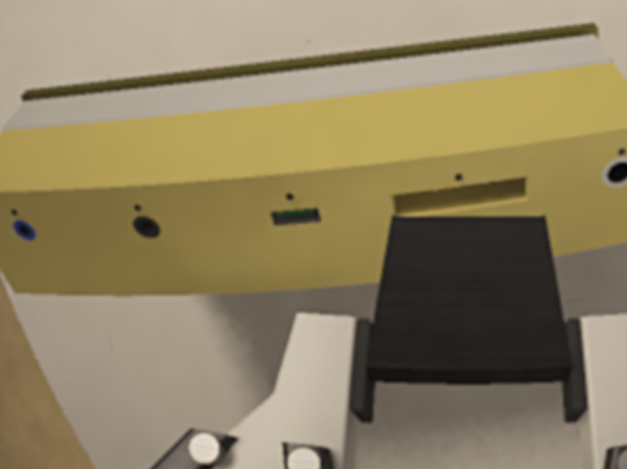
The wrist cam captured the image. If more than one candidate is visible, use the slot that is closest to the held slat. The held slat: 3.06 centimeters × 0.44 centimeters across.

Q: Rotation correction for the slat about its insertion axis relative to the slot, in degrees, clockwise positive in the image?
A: -4
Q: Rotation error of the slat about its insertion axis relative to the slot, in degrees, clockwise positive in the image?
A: +4
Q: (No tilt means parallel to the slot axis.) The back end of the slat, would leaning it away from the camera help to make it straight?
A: Yes
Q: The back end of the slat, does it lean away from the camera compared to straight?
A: No
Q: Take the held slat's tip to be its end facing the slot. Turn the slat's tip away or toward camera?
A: toward
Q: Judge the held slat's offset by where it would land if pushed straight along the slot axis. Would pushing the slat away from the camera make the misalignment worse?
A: No
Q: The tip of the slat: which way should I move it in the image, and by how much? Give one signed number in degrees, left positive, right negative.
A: 7°
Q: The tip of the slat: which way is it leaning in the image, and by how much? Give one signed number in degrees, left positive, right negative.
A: -7°
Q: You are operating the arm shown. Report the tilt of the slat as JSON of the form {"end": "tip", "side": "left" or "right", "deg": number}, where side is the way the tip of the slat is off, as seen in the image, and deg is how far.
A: {"end": "tip", "side": "right", "deg": 7}
